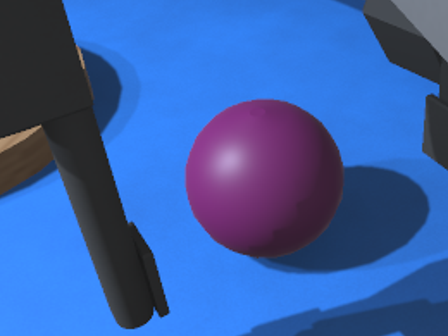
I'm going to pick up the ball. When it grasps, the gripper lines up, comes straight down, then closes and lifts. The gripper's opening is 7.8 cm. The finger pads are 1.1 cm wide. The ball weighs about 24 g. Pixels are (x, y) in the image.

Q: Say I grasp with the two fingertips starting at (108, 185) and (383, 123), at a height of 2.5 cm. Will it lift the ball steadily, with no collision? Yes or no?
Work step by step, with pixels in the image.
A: Way in: clear.
The fingers overlap it by 1.7 cm from their tips.
Width at the pads: 4.0 cm
Once gripped, the pads press on it about 10° from head-on.
Weight: about 24 g
Center of mass: (265, 178), 0.7 cm horizontally from the middle of where it's gripped
The pads can hold that.
Answer: Yes
